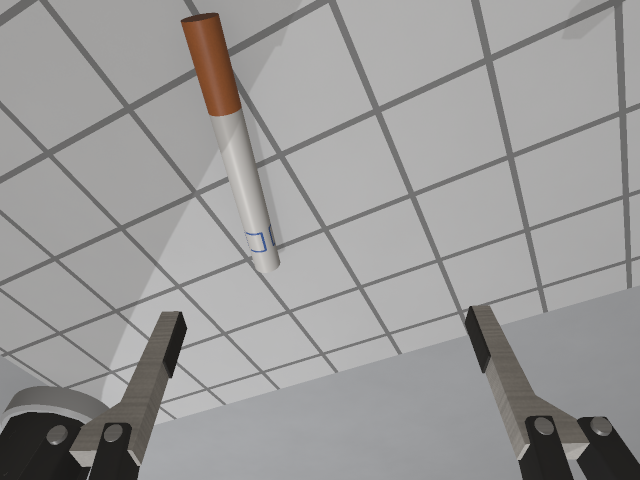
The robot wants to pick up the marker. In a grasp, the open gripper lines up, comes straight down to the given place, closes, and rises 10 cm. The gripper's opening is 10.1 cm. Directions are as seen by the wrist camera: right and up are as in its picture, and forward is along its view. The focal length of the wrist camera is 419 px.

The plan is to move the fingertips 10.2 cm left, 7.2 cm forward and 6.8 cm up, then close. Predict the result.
A finger hits the marker on the way in.

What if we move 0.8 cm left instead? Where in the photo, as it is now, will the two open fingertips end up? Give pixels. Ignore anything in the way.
[163, 319] and [445, 314]

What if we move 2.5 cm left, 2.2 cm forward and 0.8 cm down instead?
[140, 327] and [386, 323]
